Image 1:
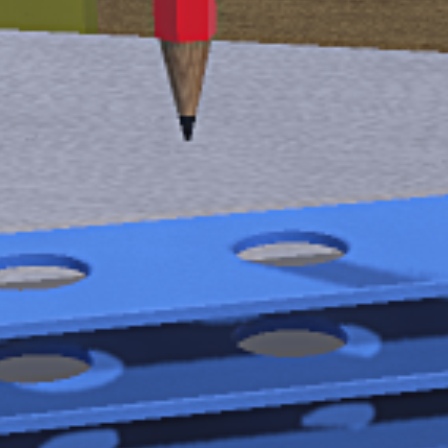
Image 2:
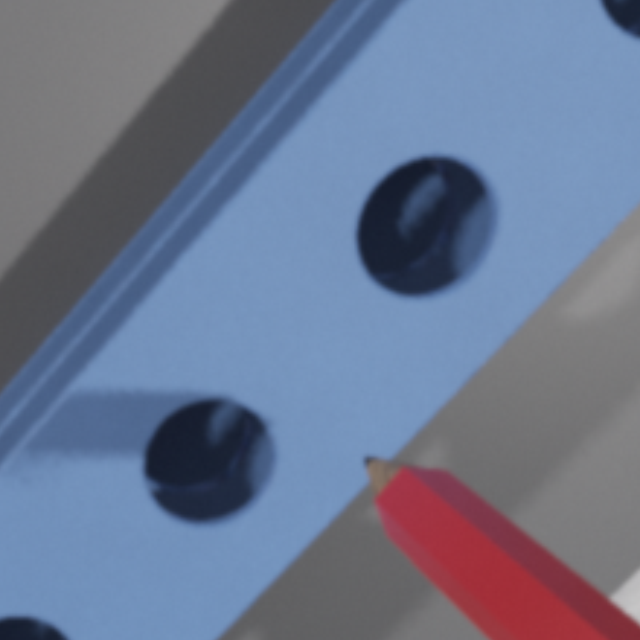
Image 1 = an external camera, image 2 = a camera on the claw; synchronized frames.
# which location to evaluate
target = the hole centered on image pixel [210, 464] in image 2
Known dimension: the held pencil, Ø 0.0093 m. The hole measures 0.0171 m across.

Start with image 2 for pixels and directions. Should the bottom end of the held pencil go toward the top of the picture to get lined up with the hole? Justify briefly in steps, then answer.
Leading end at (367, 459), hole at (210, 464)
Gap along the axis ≈ 15.3 mm
Pushed straight in, it lands at (328, 424)
Its miss has a component of 40.6 px toward the top of the picture
Scale that way ≈ 7.46 px/mm
Offset = 40.6 / 7.46 = 5.4 mm
Answer: No
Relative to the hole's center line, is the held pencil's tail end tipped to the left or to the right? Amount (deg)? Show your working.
Leading end at (367, 459)
30 mm back along its center line: (469, 550)
If it were straight, that would be at (469, 550)
The difference has a component of 0.0 px to the right
At about 10.24 px/mm, that's 0.0 / 10.24 = 0.0 mm
Its tail end leans asin(0.0 / 30) = 0° that way
Answer: 0°
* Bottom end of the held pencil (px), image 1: (187, 139)
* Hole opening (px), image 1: (290, 246)
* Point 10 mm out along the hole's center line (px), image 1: (290, 181)
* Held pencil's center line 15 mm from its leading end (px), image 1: (185, 40)
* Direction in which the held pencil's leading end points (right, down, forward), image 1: [0.01, 0.93, 0.37]
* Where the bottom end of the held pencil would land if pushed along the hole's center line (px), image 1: (190, 237)
